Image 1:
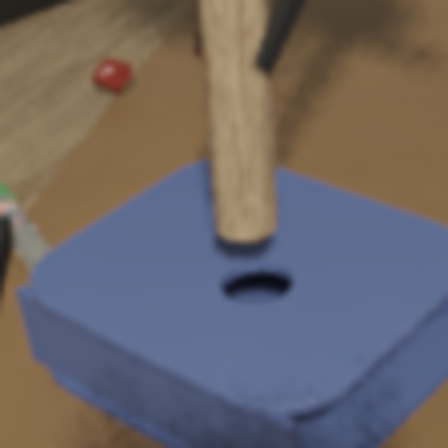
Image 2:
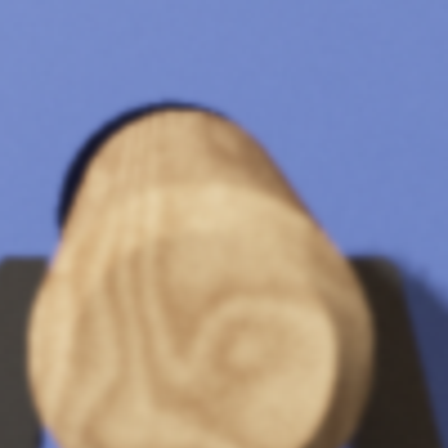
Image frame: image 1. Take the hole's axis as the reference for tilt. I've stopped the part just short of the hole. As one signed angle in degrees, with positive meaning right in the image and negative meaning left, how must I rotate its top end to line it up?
-2°

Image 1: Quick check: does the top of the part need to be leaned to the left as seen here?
Yes.

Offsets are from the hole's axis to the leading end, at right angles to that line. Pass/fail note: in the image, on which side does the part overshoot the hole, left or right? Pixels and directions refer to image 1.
Left

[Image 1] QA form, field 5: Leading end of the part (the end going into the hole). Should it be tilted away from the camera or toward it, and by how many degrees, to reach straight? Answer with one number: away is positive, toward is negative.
2°

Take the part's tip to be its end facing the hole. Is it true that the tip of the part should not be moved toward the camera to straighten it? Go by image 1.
Yes
